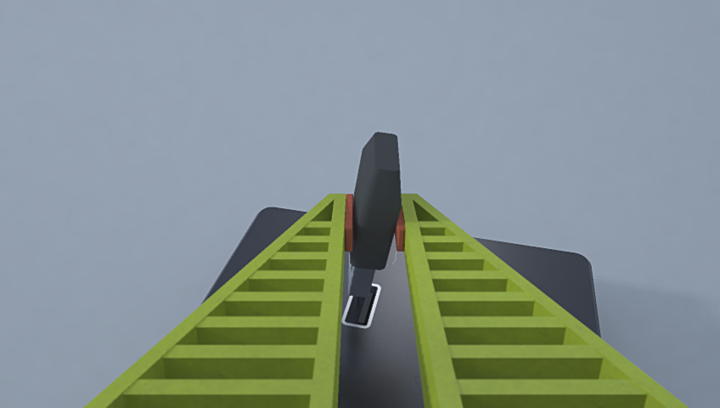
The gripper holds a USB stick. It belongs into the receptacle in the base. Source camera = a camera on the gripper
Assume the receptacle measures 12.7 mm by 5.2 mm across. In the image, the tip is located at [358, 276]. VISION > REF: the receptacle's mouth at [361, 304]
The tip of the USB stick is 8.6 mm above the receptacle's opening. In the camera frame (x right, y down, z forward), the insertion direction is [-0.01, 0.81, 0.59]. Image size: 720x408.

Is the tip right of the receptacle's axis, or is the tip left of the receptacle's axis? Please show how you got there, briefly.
Tip at [358, 276], receptacle at [361, 304]
Gap along the axis ≈ 8.6 mm
Pushed straight in, it lands at [358, 303]
Its miss has a component of 3.7 px left
Scale that way ≈ 4.36 px/mm
Offset = 3.7 / 4.36 = 0.8 mm
Answer: Left

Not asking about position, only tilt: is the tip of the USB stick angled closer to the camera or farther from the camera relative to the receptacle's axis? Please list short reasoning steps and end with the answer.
Tip at [358, 276]
30 mm back along its center line: [382, 169]
If it were straight, that would be at [359, 160]
The difference has a component of 6.4 px closer to the camera
At about 2.86 px/mm, that's 6.4 / 2.86 = 2.2 mm
Its back end leans asin(2.2 / 30) = 4° that way, so its tip points farther from the camera
Answer: Farther

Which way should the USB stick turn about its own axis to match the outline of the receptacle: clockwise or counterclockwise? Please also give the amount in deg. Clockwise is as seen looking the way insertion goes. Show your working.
Across its tip, its midline runs from [348, 275] to [368, 277]
Matched to the receptacle, that would run from [348, 273] to [368, 279]
So it's rolled about 13° counterclockwise
Answer: 13° clockwise

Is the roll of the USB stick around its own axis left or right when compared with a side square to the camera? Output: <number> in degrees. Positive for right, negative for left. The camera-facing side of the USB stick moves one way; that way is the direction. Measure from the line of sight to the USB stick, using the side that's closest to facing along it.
9
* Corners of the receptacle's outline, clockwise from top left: [357, 283], [378, 286], [366, 326], [344, 322]
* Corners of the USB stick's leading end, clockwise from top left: [349, 255], [368, 257], [368, 298], [347, 296]
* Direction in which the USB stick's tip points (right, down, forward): [-0.15, 0.75, 0.65]
